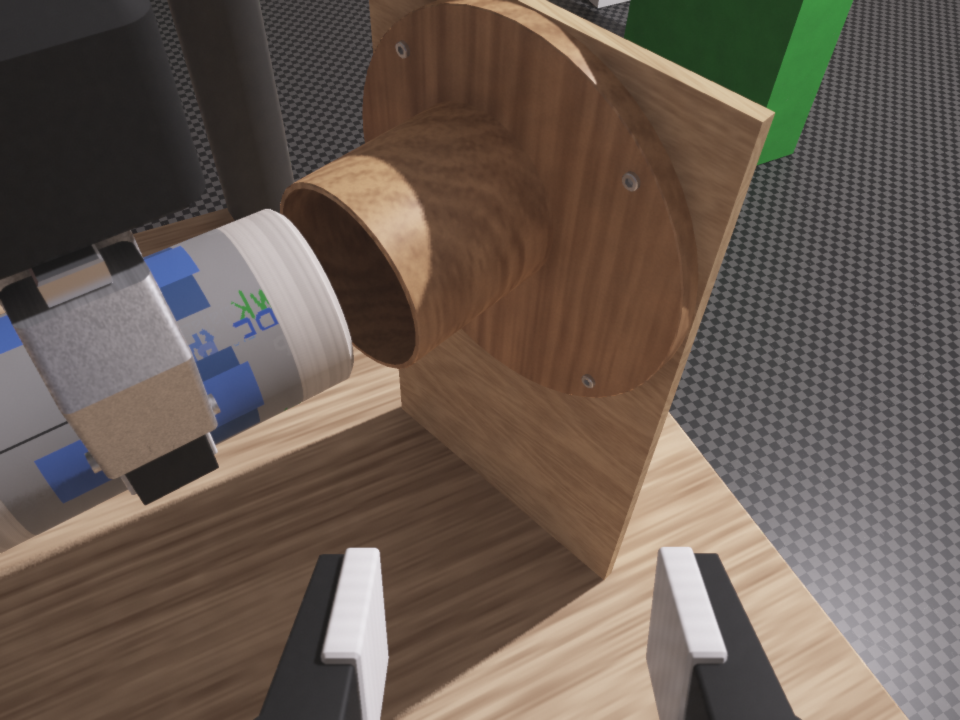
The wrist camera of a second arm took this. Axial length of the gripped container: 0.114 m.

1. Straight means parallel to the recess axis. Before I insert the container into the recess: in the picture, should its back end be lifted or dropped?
Dropped
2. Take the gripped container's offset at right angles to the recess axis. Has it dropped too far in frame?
No
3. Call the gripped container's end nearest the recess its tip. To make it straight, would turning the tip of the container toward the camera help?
No
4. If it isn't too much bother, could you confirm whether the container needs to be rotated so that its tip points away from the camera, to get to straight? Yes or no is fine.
Yes
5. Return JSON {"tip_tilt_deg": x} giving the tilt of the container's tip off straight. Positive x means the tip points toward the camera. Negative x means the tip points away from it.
{"tip_tilt_deg": 8}
